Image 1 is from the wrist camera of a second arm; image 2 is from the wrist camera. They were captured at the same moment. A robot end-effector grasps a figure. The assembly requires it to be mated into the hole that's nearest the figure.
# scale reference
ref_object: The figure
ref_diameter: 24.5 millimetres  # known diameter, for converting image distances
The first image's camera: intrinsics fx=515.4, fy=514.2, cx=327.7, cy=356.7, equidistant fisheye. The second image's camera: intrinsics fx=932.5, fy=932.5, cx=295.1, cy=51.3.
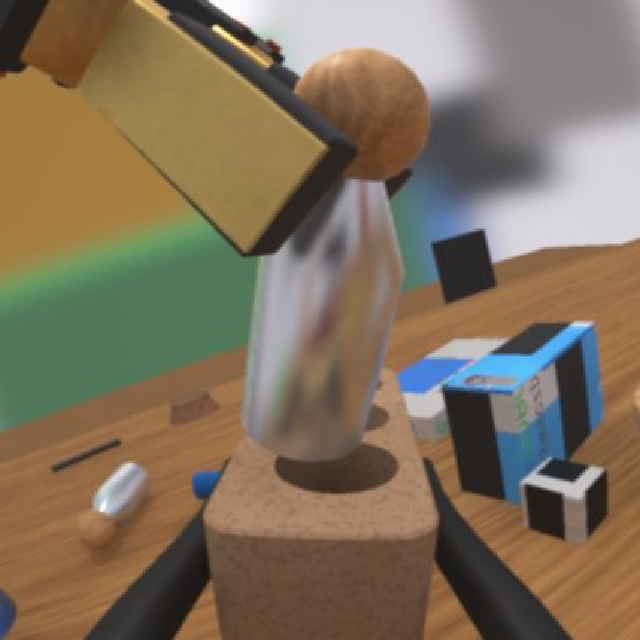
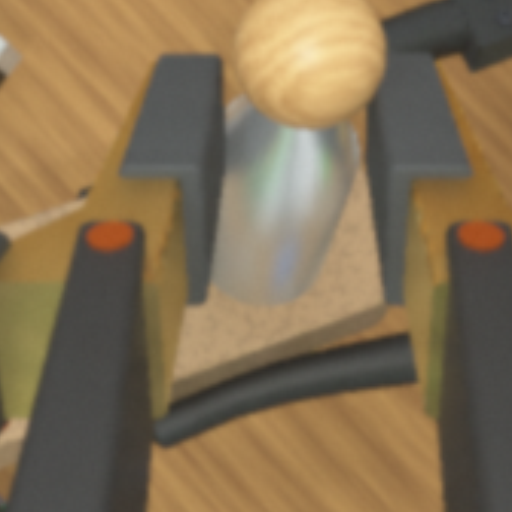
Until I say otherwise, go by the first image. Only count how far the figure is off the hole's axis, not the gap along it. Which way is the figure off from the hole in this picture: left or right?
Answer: left
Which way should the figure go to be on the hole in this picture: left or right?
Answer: right
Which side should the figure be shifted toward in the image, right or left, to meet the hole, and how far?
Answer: Right, 6.8 mm
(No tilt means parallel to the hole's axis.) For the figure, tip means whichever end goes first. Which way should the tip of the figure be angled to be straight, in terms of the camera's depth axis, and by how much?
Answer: Toward the camera, 14.6°
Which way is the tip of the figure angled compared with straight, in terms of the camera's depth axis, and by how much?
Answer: Away from the camera, 14.6°
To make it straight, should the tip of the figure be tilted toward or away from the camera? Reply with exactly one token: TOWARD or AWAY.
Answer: TOWARD
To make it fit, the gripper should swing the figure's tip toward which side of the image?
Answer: Right
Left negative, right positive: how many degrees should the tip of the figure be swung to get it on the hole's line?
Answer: 9.6°
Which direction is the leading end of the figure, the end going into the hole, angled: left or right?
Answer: left
